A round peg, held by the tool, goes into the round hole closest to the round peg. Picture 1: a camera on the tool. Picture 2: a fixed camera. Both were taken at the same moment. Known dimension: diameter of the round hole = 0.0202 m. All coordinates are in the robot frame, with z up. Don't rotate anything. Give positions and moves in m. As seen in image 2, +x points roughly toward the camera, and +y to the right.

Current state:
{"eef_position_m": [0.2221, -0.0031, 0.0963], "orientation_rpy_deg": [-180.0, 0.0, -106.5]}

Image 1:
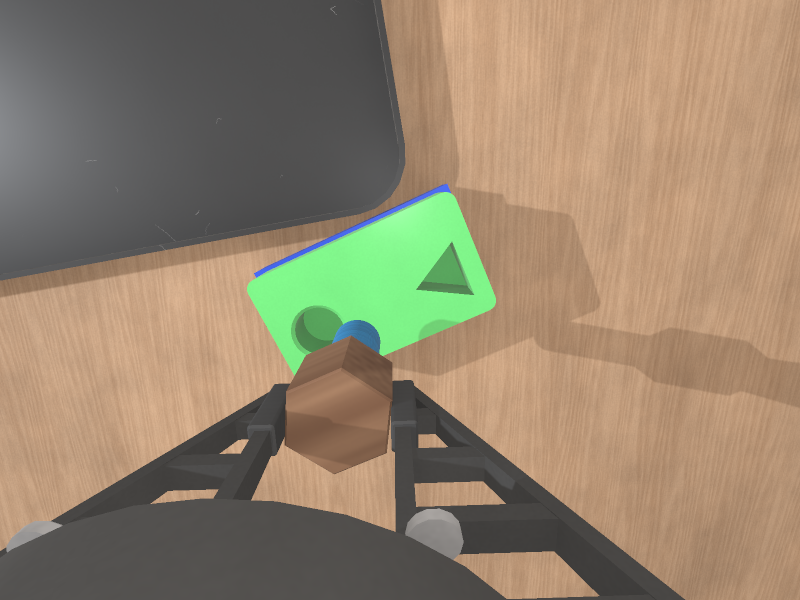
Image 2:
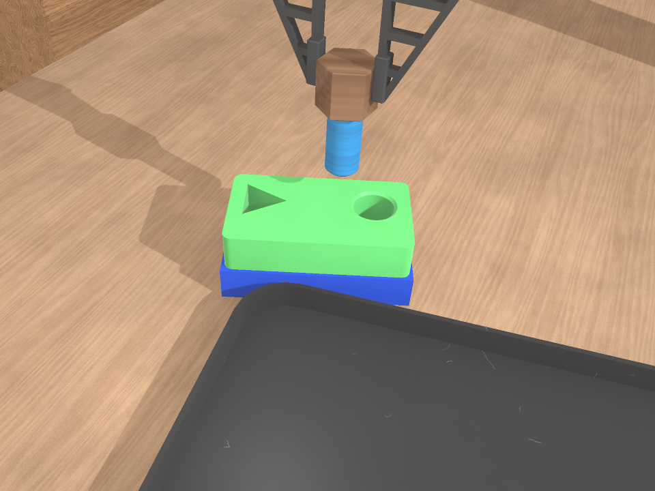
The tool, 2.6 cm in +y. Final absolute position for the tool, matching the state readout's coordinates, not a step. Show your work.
Now at [0.2221, -0.0031, 0.0963]
Move by [0.0000, 0.0260, 0.0000]
x: 0.2221 + 0.0000 = 0.2221
y: -0.0031 + 0.0260 = 0.0229
z: 0.0963 + 0.0000 = 0.0963
=> [0.2221, 0.0229, 0.0963]
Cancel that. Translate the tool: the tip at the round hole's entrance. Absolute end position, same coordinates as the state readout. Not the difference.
[0.2244, 0.0143, 0.0781]
